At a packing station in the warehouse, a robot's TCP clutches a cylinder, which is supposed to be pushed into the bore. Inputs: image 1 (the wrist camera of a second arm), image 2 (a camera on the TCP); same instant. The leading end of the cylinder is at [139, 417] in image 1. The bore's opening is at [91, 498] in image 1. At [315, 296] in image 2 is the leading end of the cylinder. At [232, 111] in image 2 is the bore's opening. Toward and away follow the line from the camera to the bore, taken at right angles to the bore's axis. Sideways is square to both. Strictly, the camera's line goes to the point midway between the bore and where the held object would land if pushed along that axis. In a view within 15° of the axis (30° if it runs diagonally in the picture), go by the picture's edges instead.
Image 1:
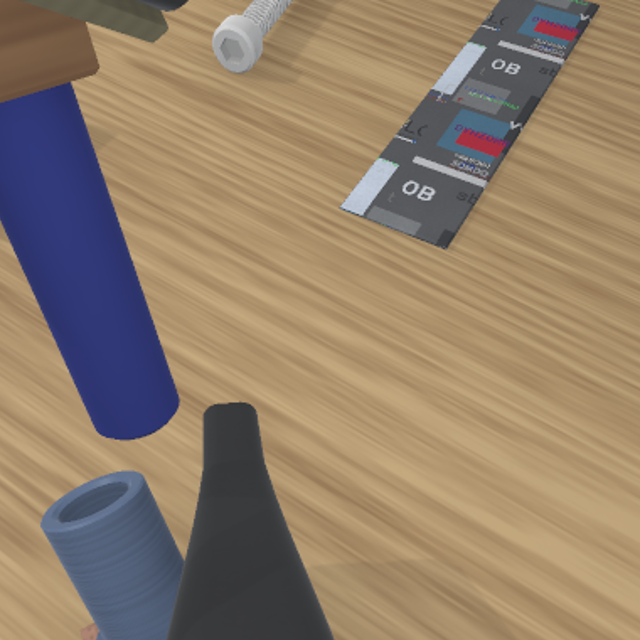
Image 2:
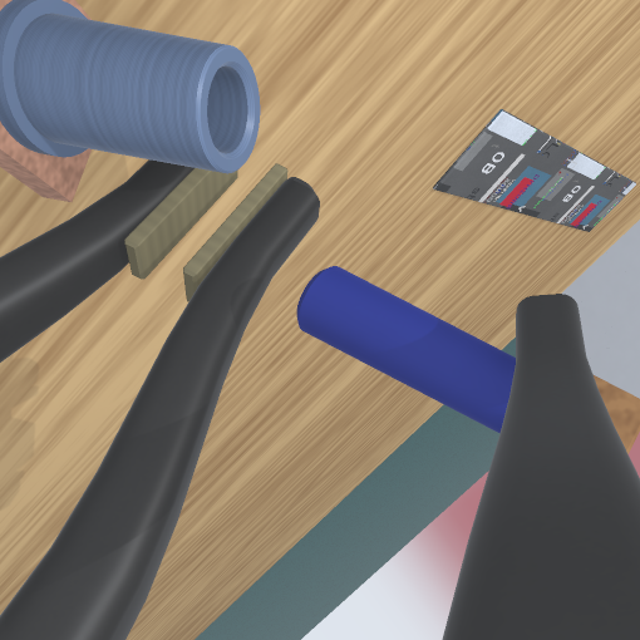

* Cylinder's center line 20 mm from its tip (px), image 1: [84, 278]
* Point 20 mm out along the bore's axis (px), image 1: [36, 391]
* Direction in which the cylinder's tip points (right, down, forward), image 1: [0.19, 0.76, 0.62]
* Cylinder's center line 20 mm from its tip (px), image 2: [426, 353]
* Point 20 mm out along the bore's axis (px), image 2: [362, 135]
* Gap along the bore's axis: 15.5 mm
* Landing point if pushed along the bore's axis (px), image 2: [218, 278]
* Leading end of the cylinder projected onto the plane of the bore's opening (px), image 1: [184, 514]

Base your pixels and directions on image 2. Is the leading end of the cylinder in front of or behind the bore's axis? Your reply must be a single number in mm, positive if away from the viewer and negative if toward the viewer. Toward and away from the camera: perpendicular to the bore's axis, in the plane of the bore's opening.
0.8

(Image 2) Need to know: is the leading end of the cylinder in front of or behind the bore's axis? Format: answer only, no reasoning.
Behind

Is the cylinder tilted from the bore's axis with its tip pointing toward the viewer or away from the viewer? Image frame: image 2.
Away

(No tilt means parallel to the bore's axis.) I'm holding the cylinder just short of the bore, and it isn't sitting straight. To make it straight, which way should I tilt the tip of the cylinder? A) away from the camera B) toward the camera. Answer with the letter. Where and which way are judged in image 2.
B

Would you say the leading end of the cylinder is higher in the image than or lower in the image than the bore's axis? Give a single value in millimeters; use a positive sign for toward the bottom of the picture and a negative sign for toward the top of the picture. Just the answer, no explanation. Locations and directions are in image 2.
25.6
